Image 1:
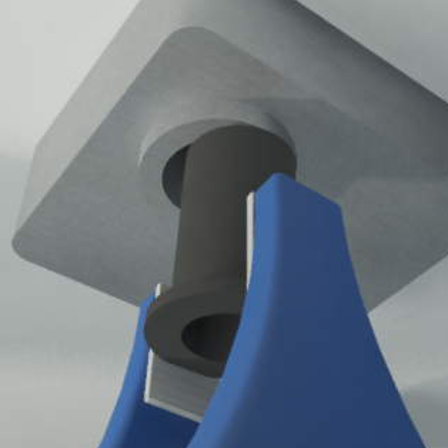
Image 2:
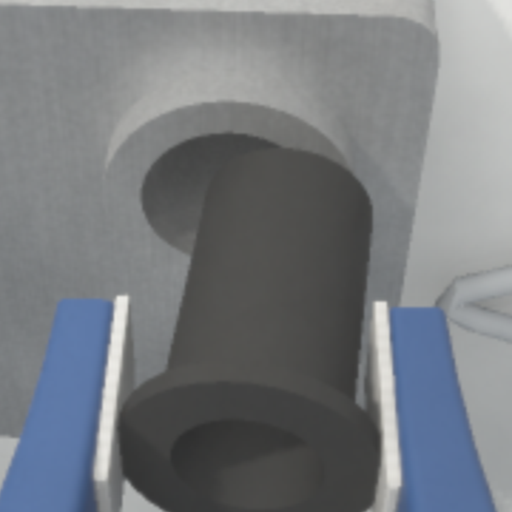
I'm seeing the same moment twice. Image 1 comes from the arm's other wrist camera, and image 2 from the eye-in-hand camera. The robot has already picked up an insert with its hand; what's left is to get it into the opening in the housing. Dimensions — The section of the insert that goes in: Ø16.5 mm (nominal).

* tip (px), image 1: (241, 164)
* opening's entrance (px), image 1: (218, 181)
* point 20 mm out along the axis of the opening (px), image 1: (216, 281)
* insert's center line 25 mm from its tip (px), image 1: (232, 306)
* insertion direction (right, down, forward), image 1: [-0.01, -0.73, 0.68]
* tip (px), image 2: (288, 212)
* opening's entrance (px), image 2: (229, 201)
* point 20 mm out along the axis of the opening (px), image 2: (222, 358)
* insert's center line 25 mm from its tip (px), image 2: (255, 418)
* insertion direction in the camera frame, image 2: [0.01, -0.74, 0.68]
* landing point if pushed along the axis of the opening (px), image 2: (288, 204)
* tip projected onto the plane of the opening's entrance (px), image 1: (241, 159)
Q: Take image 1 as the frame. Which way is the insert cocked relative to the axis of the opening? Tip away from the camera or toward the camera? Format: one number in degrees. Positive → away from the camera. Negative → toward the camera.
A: -6
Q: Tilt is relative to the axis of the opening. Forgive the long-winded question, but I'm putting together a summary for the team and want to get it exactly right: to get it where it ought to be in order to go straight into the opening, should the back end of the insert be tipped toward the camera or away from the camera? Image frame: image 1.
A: Toward
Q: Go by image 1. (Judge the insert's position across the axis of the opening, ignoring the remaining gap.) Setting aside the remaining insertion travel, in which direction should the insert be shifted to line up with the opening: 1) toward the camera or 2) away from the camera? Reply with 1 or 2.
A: 2
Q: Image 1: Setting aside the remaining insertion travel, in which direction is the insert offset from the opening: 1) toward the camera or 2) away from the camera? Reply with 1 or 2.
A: 1
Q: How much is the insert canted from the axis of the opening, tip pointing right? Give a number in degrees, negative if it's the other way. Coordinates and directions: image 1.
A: +3
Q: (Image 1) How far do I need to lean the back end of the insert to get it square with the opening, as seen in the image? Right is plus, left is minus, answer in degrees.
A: 3°
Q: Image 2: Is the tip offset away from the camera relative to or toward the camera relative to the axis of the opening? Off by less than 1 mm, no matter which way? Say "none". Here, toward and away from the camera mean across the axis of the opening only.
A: none
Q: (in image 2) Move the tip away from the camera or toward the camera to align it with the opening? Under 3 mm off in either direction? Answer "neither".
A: neither
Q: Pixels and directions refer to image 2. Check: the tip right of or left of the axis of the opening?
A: right
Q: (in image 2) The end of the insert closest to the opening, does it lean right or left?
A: It leans right.
